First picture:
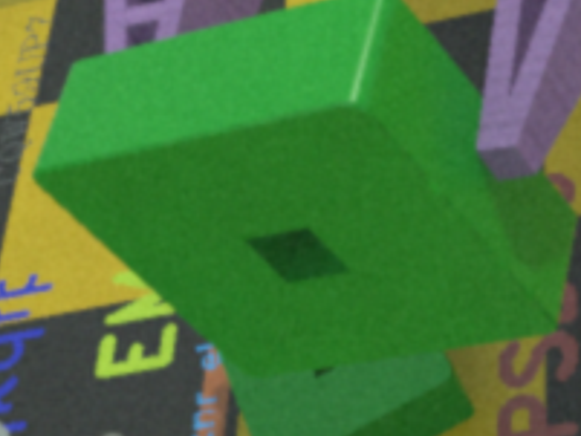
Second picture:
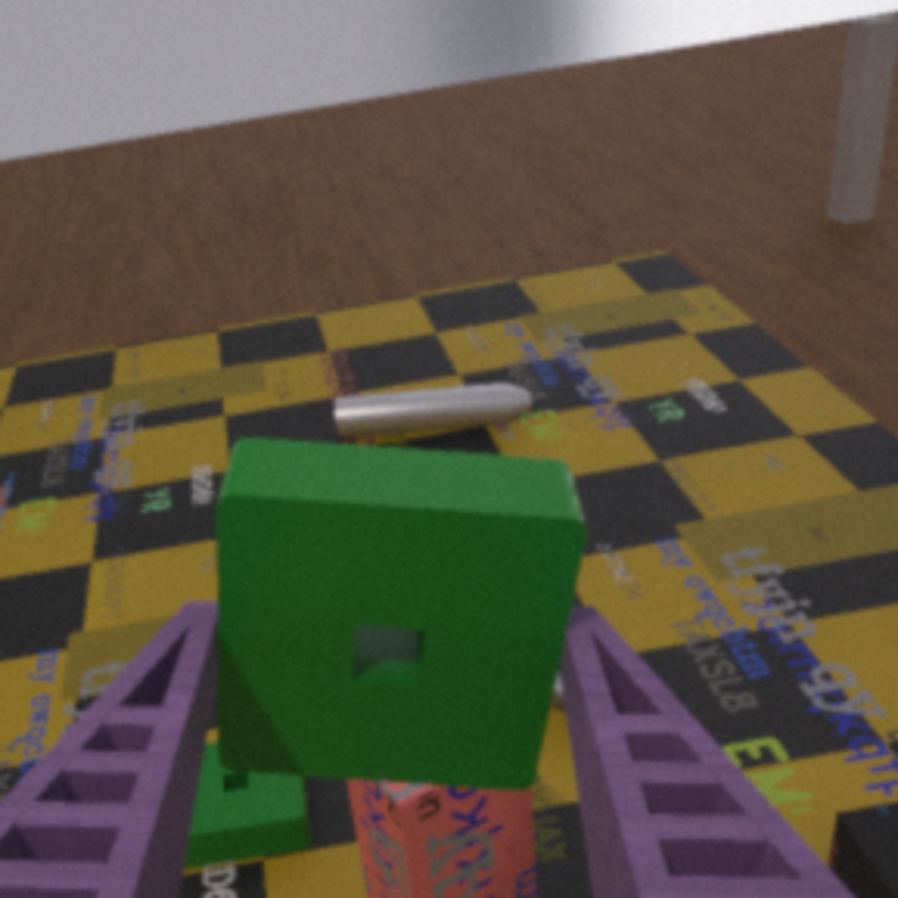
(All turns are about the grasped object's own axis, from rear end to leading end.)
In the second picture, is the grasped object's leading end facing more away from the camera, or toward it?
Away
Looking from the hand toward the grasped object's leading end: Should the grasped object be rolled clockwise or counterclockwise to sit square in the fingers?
Counterclockwise
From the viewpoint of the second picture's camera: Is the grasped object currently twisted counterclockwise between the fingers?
No
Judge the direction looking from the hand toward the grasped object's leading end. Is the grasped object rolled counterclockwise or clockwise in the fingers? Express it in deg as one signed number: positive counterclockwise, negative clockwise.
-4
